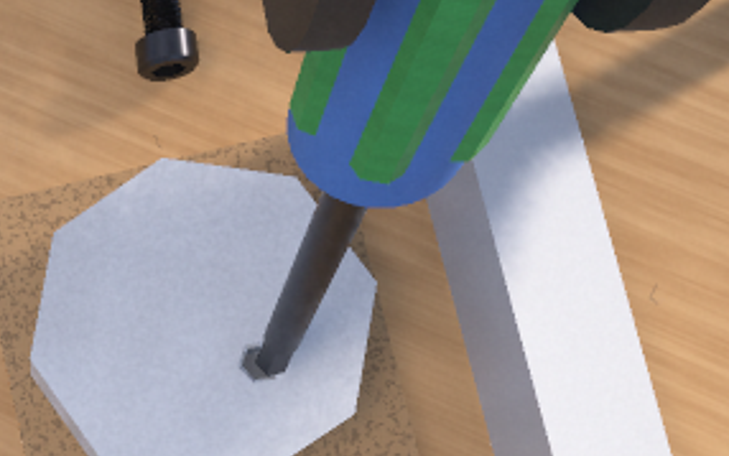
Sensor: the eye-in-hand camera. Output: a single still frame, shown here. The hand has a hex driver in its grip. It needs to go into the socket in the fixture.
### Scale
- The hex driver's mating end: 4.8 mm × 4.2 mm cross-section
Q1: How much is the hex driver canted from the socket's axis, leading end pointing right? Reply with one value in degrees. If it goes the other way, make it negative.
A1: 1
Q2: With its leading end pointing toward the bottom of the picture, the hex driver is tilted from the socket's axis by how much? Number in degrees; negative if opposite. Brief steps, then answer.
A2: Leading end at [272, 360]
50 mm back along its center line: [336, 218]
If it were straight, that would be at [349, 274]
The difference has a component of 57.0 px toward the top of the picture
At about 9.27 px/mm, that's 57.0 / 9.27 = 6.1 mm
Its upper end leans asin(6.1 / 50) = 7° that way, so its leading end points toward the bottom of the picture
Answer: 7
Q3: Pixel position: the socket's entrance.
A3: [261, 361]
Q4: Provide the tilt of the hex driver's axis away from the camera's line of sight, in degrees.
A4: 19
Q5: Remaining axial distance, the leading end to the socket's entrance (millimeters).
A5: Can't tell exactly when looking along the axis: about 0 to 16 mm. A look from the side would settle it.
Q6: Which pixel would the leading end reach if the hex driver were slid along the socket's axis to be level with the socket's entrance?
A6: [271, 361]
